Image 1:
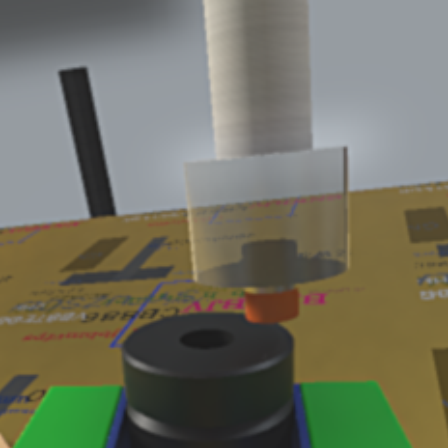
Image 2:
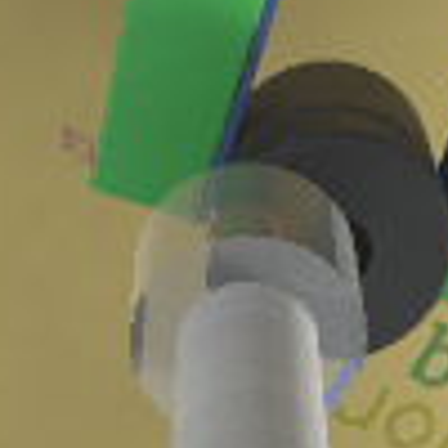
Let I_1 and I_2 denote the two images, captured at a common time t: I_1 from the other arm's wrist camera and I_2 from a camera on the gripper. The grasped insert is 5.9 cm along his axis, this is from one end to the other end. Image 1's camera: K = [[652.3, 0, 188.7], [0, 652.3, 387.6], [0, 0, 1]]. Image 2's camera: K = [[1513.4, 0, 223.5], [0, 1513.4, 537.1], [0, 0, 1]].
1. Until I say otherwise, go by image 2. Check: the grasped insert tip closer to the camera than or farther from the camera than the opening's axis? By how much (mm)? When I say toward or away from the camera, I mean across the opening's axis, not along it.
closer, 2.5 mm
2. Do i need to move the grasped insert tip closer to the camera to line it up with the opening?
no
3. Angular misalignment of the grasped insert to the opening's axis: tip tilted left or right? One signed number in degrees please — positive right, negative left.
-1
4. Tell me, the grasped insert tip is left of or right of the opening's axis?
left
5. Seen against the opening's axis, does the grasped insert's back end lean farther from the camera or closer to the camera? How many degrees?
farther, 6 degrees
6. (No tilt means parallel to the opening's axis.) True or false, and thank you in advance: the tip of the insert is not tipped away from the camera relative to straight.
True
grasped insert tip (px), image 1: (272,316)
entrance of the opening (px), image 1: (207,338)
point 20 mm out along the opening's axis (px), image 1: (199,152)
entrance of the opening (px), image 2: (332,252)
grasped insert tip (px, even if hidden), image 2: (245,236)
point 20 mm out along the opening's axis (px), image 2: (343,354)
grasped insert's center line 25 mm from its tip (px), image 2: (249,404)
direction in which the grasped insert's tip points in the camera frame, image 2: [0.00, -0.60, 0.80]
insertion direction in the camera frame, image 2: [0.02, -0.52, 0.86]
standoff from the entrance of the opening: 2.4 mm
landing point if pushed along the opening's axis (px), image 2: (245,226)
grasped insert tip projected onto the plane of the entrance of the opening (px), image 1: (272,336)
